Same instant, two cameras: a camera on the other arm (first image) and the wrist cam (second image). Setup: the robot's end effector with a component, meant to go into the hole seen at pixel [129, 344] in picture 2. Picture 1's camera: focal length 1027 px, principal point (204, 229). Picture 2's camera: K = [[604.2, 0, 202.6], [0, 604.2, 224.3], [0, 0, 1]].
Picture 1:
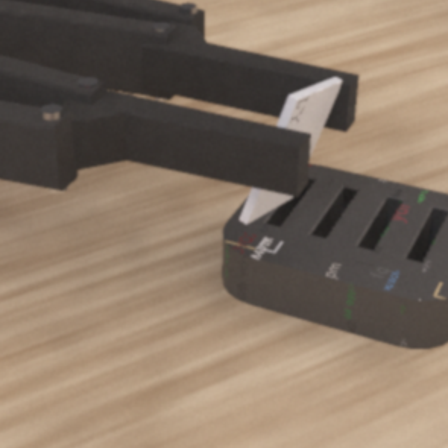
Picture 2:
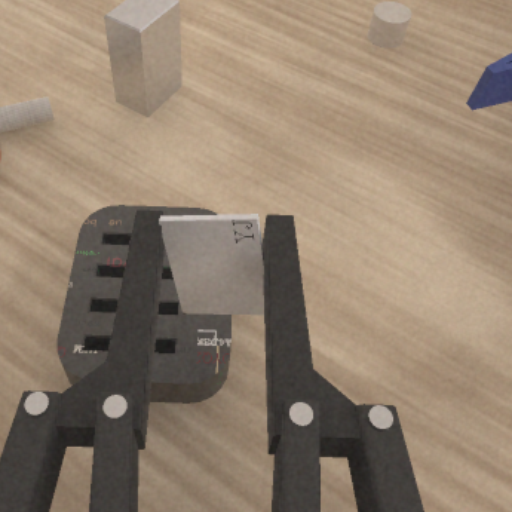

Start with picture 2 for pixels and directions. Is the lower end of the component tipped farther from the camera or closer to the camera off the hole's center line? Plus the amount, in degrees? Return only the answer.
16.6 deg closer
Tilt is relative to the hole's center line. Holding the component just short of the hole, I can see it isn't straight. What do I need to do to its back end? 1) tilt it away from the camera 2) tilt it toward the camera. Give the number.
2
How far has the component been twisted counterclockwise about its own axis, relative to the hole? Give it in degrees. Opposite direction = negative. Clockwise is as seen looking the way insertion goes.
-7.3
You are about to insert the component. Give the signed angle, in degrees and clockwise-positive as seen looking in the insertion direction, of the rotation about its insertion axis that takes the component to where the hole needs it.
-7.3°
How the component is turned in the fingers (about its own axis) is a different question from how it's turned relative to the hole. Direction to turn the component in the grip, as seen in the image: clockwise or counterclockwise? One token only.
counterclockwise
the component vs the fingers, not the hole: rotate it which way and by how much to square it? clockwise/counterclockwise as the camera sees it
counterclockwise, 8.8°
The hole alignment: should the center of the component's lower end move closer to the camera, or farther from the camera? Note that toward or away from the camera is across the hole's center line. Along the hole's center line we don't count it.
closer
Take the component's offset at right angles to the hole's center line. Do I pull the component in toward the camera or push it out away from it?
Pull it in toward the camera, 0.6 mm.
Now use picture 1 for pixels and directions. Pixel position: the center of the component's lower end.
(267, 208)
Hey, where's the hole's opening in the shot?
(291, 199)
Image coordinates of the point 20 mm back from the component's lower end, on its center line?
(297, 134)
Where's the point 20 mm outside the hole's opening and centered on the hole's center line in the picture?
(294, 132)
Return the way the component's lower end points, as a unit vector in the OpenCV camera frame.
[-0.31, 0.82, 0.48]
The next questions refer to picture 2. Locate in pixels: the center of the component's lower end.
(226, 312)
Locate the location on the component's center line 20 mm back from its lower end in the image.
(215, 255)
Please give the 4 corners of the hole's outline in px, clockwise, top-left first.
(85, 336), (175, 339), (174, 352), (82, 349)
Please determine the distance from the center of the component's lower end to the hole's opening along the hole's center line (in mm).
13.7
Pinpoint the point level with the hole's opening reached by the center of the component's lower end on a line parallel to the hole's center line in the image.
(225, 335)
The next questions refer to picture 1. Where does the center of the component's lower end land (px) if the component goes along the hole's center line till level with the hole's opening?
(265, 256)
